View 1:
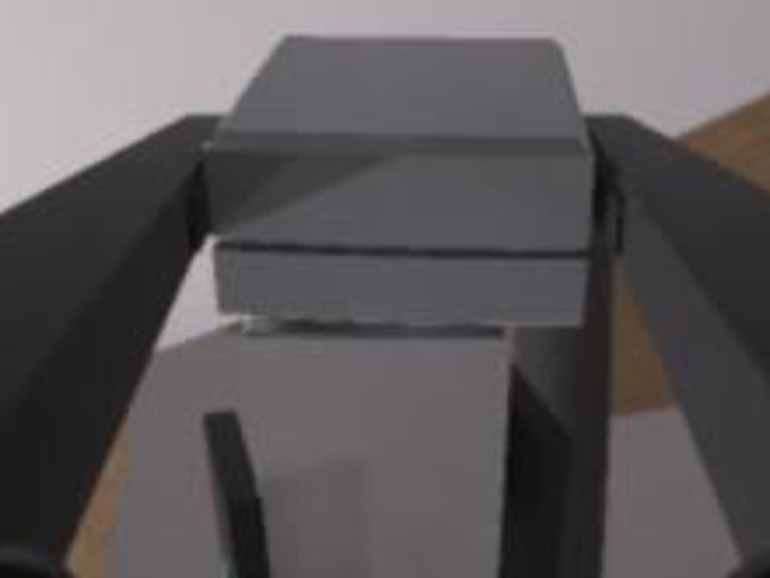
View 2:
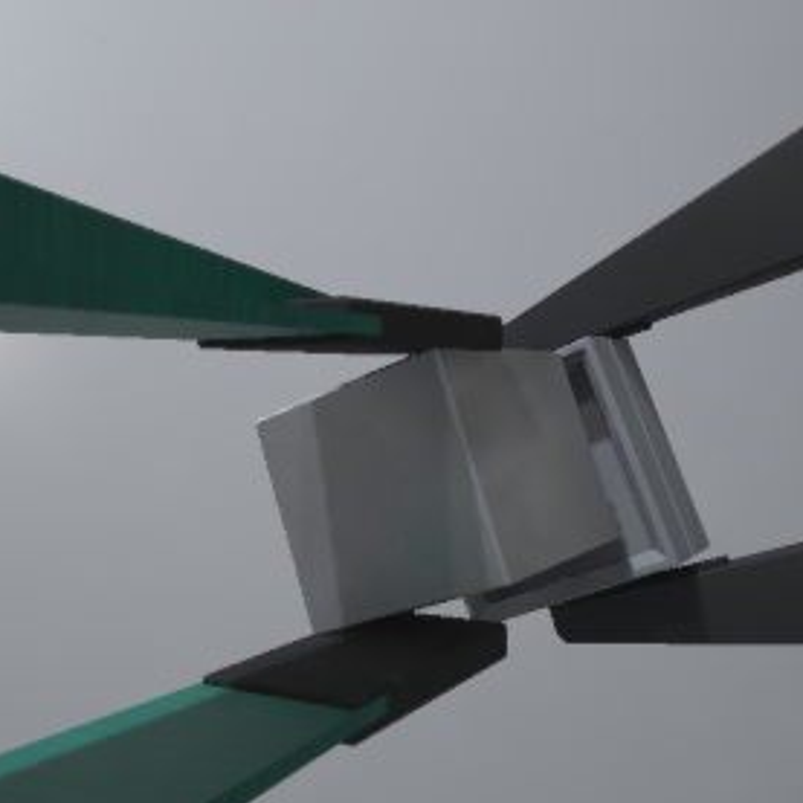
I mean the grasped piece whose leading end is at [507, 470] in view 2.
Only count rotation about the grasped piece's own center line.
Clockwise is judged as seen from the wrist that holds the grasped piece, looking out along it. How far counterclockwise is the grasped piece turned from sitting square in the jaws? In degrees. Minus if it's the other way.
18

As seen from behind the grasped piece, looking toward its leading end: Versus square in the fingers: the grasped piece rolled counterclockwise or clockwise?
counterclockwise

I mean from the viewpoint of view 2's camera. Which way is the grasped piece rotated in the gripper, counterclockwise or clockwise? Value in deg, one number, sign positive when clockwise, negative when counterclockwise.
-18

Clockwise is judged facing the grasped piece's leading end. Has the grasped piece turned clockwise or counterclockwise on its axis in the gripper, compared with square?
clockwise
